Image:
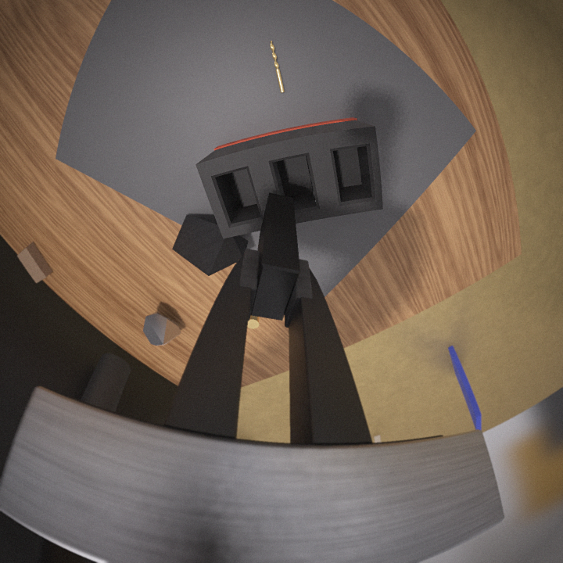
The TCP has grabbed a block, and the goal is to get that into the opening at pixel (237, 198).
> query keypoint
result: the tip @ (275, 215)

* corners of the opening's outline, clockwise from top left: (214, 178), (246, 169), (260, 218), (230, 225)
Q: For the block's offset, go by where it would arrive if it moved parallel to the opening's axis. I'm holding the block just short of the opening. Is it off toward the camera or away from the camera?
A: It's off away from the camera.
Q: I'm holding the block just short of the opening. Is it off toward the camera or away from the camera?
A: It's off away from the camera.
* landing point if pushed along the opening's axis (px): (276, 210)
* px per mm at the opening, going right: 1.4
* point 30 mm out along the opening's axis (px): (229, 215)
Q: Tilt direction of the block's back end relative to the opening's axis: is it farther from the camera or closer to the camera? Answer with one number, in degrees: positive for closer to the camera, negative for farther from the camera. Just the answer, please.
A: -1.2
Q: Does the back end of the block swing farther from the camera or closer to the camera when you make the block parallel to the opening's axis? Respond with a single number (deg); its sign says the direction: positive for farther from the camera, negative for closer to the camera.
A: -1.2
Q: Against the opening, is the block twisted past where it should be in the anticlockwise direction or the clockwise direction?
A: clockwise
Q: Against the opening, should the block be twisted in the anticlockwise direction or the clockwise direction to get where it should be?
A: anticlockwise
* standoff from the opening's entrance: 8.2 mm
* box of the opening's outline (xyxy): [214, 169, 260, 225]
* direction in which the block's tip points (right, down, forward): [0.00, -0.64, 0.77]
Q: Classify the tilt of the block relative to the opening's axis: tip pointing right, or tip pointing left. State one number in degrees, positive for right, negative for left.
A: -1.8
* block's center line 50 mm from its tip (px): (274, 255)
